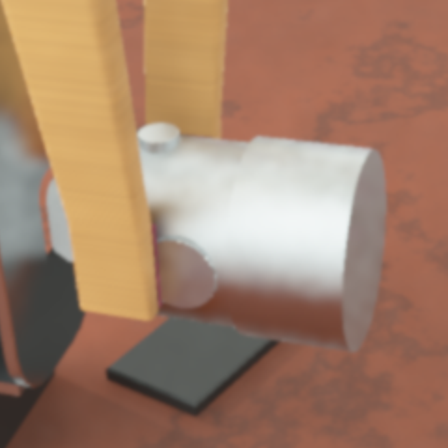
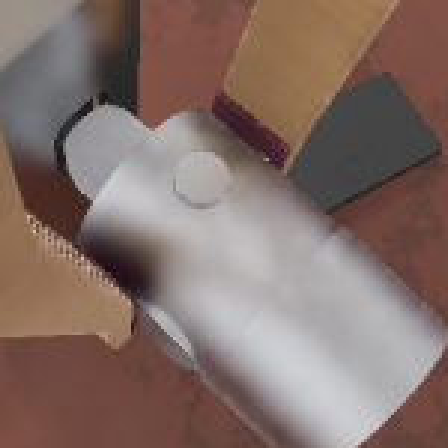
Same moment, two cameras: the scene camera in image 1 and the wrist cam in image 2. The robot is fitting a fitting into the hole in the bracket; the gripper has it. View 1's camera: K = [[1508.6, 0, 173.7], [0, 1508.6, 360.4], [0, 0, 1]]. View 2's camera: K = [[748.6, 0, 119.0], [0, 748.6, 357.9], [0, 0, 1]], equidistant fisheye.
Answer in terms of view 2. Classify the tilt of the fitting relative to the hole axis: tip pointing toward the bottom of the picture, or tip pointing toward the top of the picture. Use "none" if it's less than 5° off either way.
none
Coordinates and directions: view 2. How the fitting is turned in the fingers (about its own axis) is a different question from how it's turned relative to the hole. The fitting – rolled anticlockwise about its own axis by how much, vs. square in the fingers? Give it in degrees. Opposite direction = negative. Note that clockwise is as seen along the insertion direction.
-1
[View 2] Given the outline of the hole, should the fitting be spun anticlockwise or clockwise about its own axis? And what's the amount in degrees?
Anticlockwise, 1°
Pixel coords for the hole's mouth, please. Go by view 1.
(55, 211)
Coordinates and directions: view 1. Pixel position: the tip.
(60, 211)
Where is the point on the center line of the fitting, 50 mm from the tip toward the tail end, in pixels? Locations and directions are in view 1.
(273, 240)
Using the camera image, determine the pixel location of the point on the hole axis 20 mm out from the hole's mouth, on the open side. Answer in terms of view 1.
(138, 221)
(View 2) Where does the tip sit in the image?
(87, 139)
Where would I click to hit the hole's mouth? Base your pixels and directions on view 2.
(83, 135)
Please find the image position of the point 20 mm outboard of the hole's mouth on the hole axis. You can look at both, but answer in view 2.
(162, 203)
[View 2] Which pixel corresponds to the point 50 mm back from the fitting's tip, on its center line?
(290, 322)
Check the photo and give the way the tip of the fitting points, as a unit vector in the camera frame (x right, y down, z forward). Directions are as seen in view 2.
[-0.71, -0.69, 0.13]
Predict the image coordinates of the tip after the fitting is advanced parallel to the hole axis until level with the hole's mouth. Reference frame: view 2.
(83, 135)
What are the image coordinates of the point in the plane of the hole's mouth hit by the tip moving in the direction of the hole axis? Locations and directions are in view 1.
(55, 211)
